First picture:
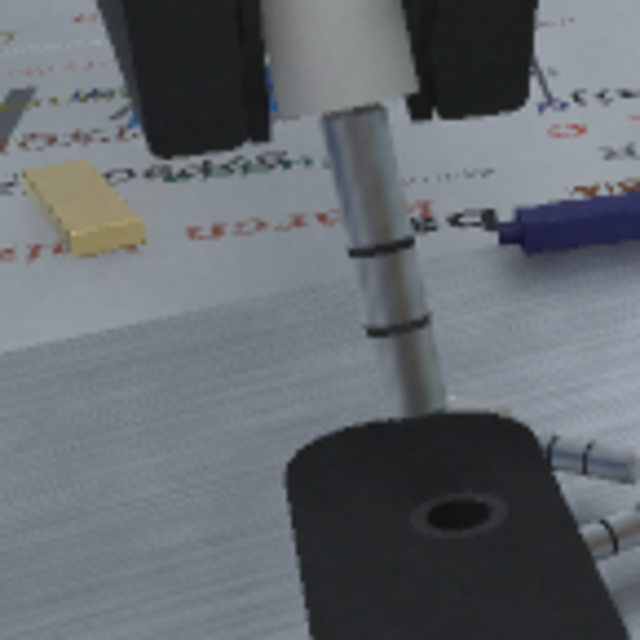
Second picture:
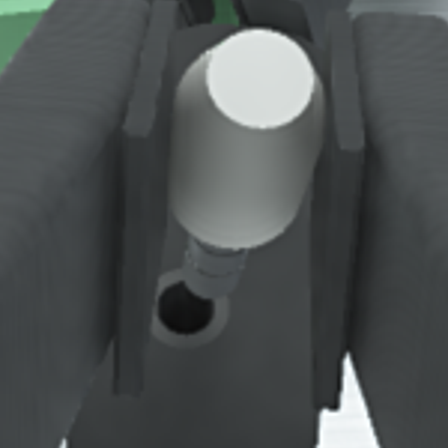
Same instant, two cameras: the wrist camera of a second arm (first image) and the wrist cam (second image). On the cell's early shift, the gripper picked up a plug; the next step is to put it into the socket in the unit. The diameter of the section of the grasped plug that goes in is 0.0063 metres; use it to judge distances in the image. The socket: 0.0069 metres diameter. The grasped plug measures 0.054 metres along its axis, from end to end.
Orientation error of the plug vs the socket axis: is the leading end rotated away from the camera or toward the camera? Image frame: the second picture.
Away
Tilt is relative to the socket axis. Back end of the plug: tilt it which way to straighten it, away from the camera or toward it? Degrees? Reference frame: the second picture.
Away from the camera, 11°
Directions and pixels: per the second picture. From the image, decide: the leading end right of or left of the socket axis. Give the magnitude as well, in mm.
Right, 2.6 mm
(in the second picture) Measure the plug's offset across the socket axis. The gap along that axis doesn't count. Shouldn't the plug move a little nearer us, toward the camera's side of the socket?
No
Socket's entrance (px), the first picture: (459, 515)
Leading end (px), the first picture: (418, 418)
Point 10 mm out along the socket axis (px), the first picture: (447, 424)
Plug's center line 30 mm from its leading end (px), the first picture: (349, 103)
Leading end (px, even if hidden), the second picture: (210, 273)
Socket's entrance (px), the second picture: (185, 307)
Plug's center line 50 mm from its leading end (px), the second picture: (255, 99)
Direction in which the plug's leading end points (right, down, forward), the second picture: [-0.09, 0.45, 0.89]
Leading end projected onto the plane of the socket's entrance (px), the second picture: (207, 316)
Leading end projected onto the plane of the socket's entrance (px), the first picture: (432, 516)
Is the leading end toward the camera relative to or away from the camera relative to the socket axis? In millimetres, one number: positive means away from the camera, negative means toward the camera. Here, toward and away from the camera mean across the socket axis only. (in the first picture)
0.5
